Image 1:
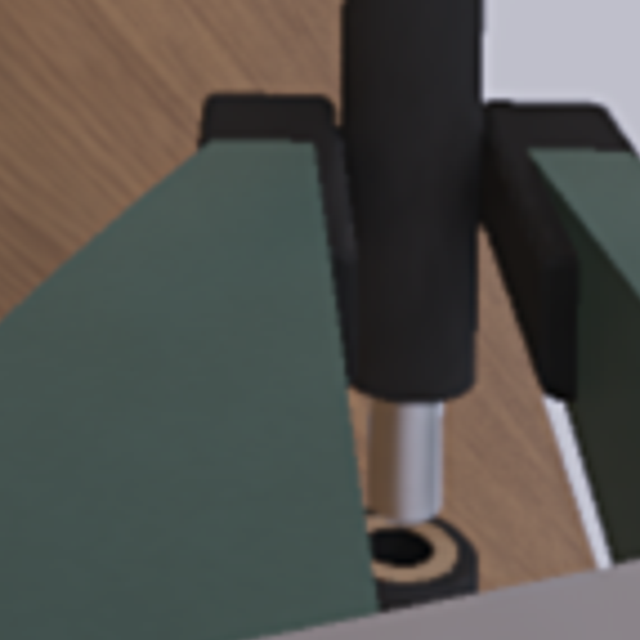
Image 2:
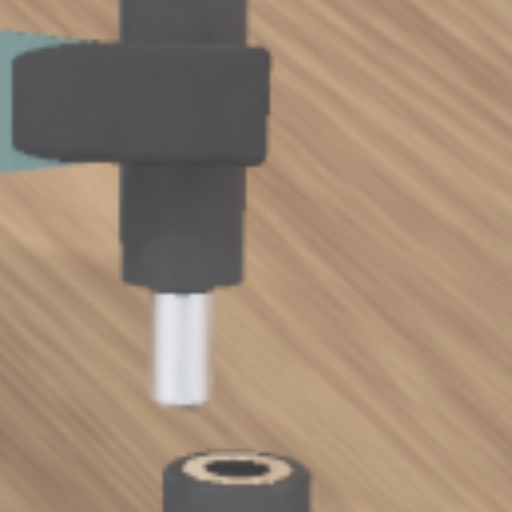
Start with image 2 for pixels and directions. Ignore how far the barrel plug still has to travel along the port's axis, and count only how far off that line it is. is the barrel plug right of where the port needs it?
no
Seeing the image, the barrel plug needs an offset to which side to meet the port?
The right
